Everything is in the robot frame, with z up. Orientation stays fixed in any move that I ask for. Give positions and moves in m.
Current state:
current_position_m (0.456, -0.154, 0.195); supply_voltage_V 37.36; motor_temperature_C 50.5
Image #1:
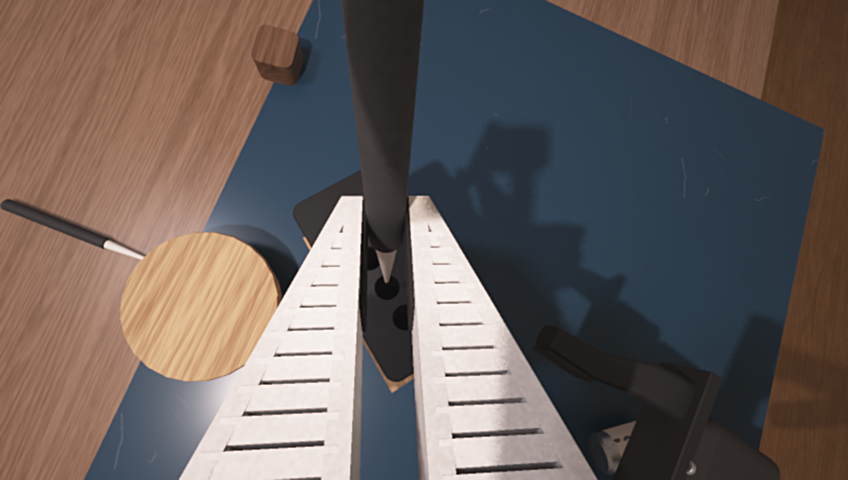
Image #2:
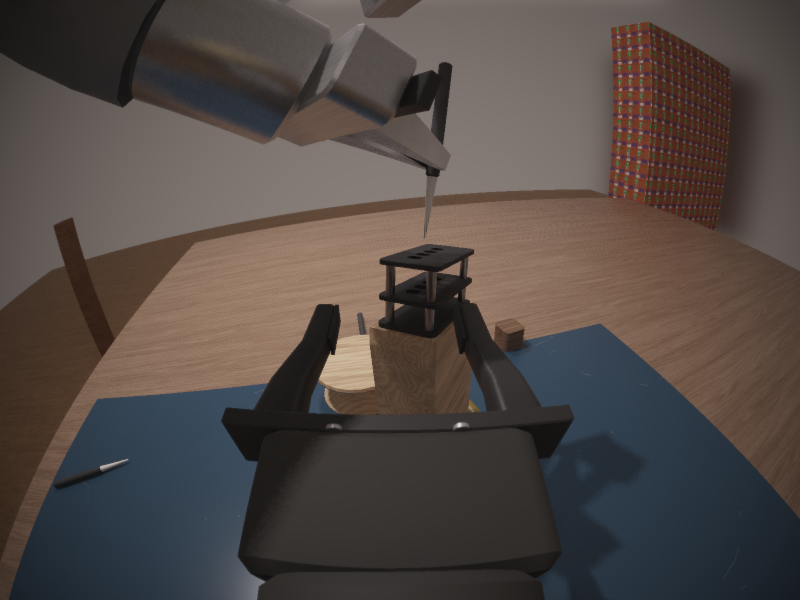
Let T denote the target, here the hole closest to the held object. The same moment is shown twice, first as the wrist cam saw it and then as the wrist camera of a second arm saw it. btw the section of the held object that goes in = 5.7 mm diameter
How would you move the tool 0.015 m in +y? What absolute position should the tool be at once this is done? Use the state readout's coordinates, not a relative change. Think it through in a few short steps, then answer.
Now at (0.456, -0.154, 0.195)
Move by (0.000, 0.015, 0.000)
x: 0.456 + 0.000 = 0.456
y: -0.154 + 0.015 = -0.139
z: 0.195 + 0.000 = 0.195
Answer: (0.456, -0.139, 0.195)
